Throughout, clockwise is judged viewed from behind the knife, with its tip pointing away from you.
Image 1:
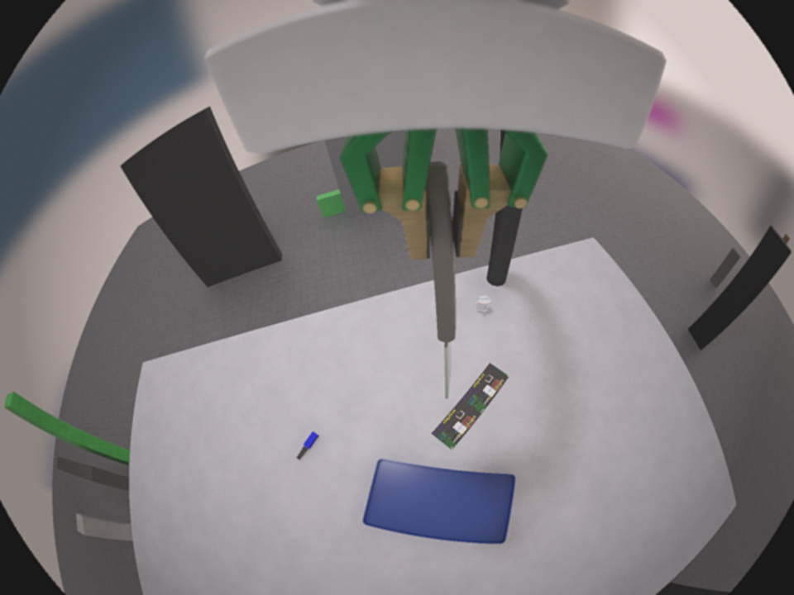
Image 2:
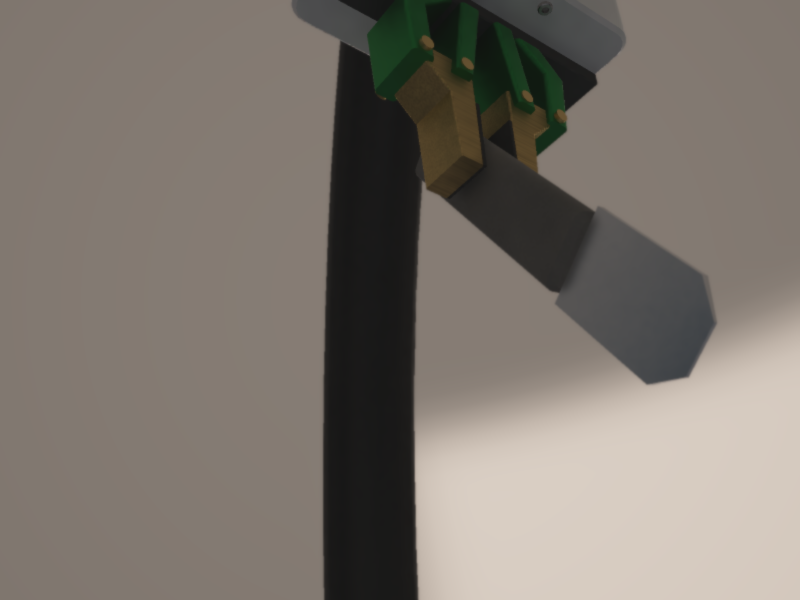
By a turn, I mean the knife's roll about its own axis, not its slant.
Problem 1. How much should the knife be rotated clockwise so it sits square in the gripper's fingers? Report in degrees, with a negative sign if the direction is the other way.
-9
